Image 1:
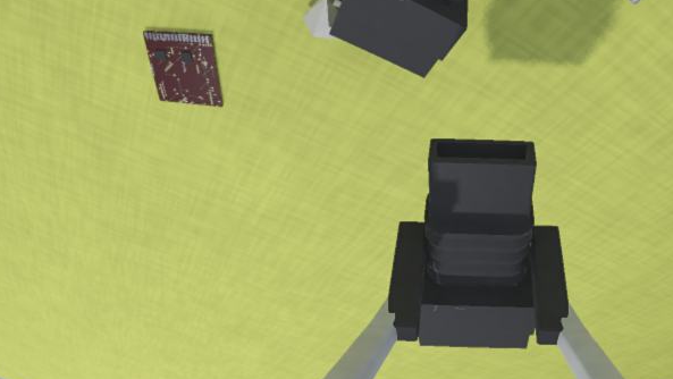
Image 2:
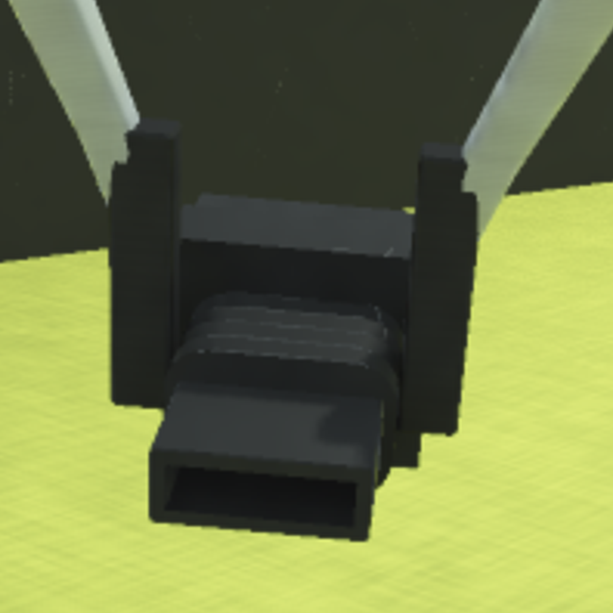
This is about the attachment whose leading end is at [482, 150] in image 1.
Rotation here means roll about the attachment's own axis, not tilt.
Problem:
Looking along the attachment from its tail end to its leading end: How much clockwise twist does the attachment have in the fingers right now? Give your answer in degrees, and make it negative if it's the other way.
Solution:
0.0
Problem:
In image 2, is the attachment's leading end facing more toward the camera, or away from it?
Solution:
Toward
